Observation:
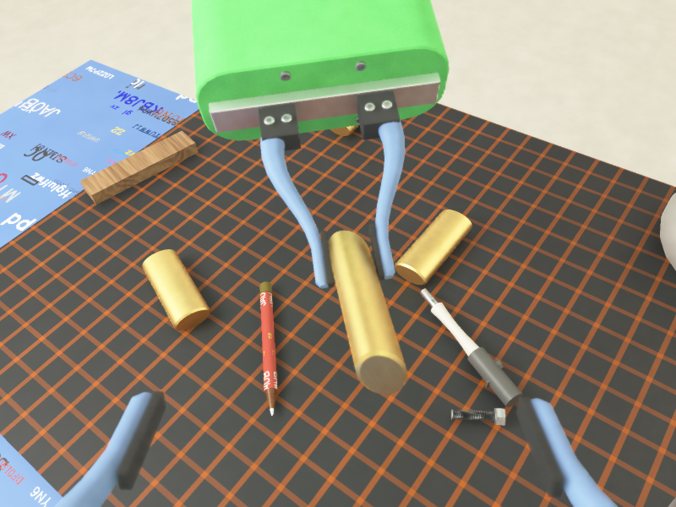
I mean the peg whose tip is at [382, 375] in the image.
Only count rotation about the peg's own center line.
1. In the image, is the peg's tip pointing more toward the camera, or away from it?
Toward
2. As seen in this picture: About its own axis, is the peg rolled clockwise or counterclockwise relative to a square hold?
Counterclockwise
